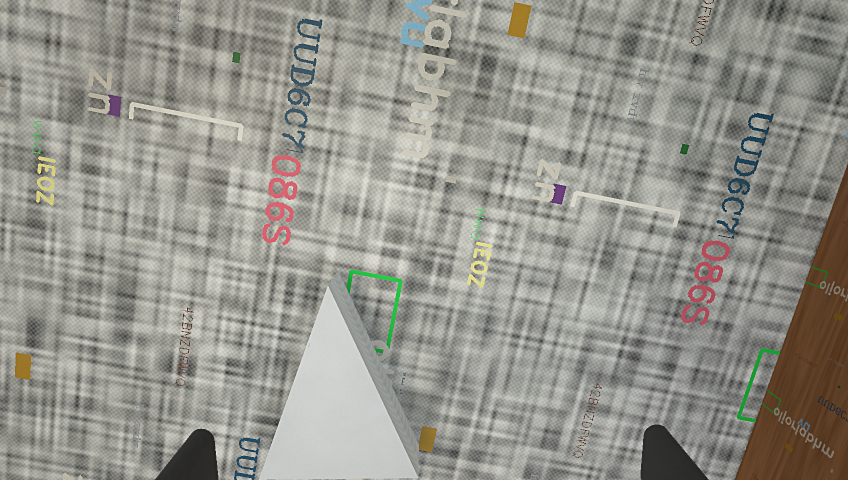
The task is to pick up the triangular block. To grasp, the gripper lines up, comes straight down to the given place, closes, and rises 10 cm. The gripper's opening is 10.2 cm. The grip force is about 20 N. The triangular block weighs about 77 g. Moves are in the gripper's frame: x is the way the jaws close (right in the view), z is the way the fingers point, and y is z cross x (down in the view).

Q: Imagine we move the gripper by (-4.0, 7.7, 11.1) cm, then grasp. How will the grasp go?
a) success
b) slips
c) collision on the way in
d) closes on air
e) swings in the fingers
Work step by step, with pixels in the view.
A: Open fingertips: (242, 458) and (451, 456)
Their height above the table: 1.0 cm
Way in: clear.
The fingers overlap it by 1.6 cm from their tips.
Width at the pads: 7.2 cm
Once gripped, the pads press on it head-on.
Weight: about 77 g
Center of mass: (339, 403), 2.9 cm horizontally from the middle of where it's gripped
The pads can hold that.
Answer: a

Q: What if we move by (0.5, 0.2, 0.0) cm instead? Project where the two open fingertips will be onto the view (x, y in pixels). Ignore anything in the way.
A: (239, 461) and (658, 457)

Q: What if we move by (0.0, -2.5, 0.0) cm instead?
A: (209, 361) and (646, 356)

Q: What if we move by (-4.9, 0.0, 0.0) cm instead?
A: (20, 458) and (439, 454)

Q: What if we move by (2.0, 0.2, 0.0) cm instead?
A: (301, 463) and (720, 459)
